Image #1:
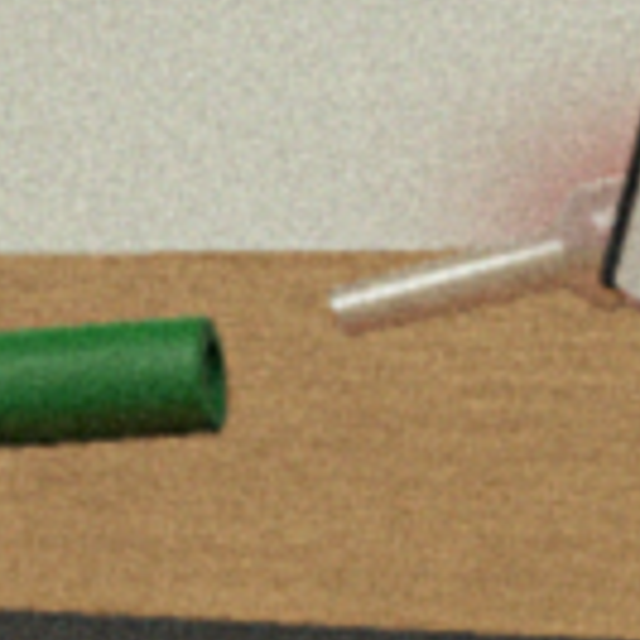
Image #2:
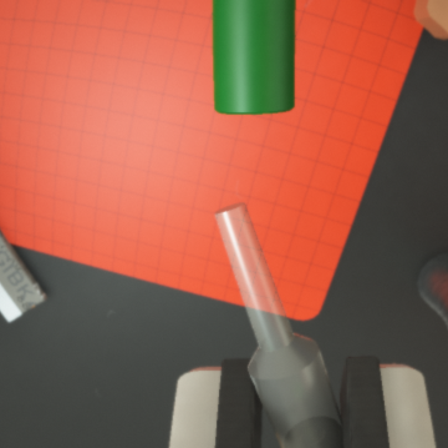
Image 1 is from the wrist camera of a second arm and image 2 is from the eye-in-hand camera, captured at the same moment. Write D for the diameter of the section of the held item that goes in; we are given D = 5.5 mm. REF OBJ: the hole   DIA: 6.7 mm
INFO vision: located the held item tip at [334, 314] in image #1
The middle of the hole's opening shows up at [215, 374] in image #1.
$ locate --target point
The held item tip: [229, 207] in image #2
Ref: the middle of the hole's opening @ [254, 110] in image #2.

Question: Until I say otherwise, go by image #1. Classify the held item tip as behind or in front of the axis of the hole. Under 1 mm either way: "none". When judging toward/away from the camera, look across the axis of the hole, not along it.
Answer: in front
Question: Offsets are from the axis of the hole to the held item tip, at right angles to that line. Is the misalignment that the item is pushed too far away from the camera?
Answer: No
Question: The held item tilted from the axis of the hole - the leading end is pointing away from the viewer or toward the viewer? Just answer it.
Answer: toward
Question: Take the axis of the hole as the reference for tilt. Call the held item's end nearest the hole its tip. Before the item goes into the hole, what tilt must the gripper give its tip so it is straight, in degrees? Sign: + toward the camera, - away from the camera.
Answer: -15°
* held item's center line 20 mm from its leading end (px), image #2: [274, 335]
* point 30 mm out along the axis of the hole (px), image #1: [539, 350]
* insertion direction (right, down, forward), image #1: [-1.00, 0.06, 0.06]
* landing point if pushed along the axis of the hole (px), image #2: [225, 115]
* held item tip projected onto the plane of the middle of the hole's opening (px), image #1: [198, 324]
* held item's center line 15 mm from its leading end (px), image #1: [495, 274]
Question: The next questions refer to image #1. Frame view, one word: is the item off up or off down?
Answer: up
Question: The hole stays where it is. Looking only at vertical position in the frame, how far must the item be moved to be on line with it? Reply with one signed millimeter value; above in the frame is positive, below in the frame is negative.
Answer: -4.5 mm
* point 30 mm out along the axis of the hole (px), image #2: [260, 301]
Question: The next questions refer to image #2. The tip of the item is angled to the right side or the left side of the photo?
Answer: It is angled to the left side.
